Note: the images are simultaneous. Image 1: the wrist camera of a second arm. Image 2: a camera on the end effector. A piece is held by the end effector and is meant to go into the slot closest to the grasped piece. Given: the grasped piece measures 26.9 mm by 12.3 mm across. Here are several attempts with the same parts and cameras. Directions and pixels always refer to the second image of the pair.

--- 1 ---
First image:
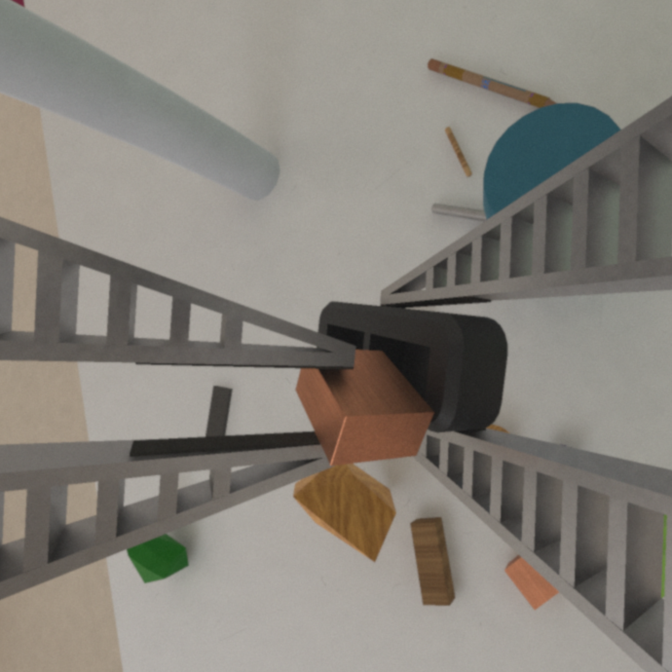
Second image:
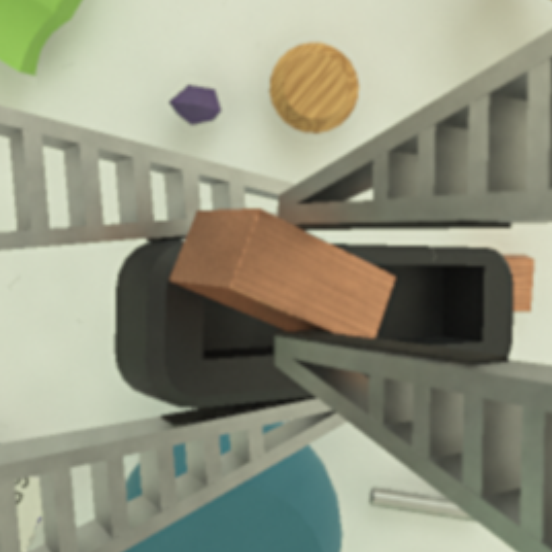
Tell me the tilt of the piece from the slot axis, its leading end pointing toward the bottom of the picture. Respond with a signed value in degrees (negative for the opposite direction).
-1
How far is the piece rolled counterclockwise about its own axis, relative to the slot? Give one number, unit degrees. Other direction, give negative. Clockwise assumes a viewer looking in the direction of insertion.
-22
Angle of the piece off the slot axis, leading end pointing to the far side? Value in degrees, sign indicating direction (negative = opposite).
1
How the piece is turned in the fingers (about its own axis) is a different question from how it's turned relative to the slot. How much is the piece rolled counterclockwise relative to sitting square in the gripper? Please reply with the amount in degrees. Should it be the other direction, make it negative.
-22
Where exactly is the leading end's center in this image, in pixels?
x=250, y=275
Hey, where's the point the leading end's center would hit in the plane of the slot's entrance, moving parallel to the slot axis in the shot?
x=242, y=275

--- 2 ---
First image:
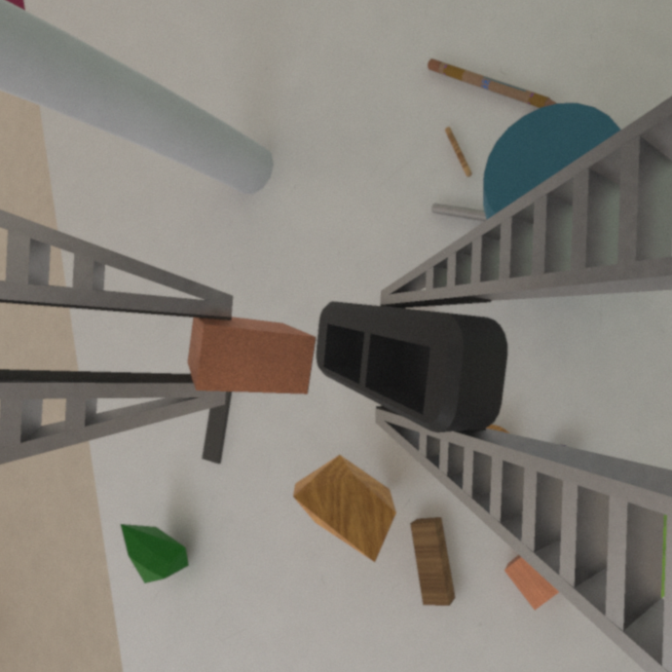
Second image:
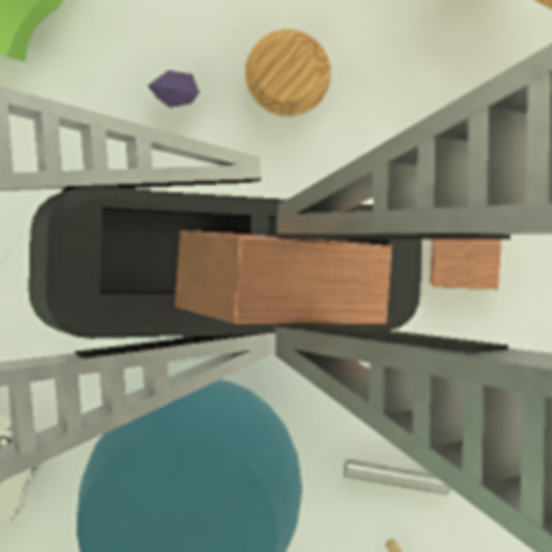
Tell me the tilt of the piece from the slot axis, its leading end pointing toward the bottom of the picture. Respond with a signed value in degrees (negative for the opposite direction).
-3
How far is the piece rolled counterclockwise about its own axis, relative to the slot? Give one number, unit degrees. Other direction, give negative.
-1
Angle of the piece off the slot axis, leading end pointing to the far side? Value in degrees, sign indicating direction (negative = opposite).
-1
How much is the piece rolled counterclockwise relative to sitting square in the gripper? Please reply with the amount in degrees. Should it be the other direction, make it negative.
-2
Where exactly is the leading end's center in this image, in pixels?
x=251, y=271
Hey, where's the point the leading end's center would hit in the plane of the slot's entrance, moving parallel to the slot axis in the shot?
x=189, y=267
